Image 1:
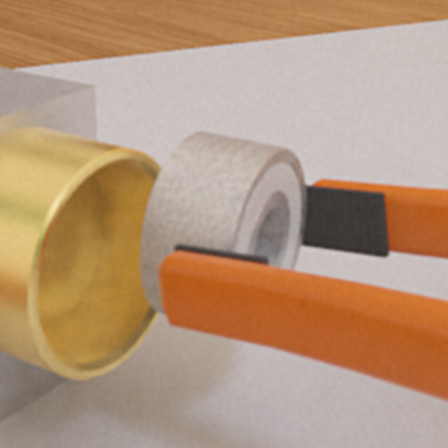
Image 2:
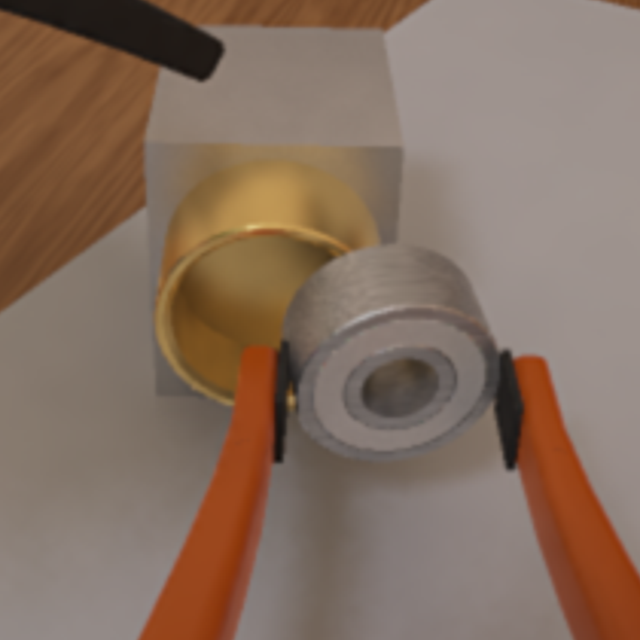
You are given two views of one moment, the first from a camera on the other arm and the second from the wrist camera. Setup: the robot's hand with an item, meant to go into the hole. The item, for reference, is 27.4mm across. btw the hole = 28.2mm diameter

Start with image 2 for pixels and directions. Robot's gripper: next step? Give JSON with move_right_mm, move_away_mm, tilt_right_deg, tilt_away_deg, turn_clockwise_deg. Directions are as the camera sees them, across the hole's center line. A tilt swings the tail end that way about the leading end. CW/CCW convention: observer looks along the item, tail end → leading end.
{"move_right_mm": -15.1, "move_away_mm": 0.6, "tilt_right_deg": -7, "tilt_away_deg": -3, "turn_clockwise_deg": 0}

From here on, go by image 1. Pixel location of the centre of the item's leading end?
(187, 222)

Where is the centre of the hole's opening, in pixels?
(111, 264)

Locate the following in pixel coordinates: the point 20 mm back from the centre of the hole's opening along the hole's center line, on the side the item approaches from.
(233, 303)

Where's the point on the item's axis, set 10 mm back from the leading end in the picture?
(249, 238)

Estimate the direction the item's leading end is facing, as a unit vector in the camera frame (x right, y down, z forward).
[-0.85, -0.17, 0.50]

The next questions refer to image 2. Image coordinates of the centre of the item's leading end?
(380, 325)

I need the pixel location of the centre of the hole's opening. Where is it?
(271, 325)

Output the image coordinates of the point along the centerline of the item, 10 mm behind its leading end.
(395, 373)

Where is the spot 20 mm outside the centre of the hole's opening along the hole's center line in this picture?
(270, 419)

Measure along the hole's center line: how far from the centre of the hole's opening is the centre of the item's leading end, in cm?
0.2 cm

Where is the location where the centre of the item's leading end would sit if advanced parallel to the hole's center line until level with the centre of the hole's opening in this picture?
(379, 316)

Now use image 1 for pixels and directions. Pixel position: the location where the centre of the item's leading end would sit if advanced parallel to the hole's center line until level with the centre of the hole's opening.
(175, 219)
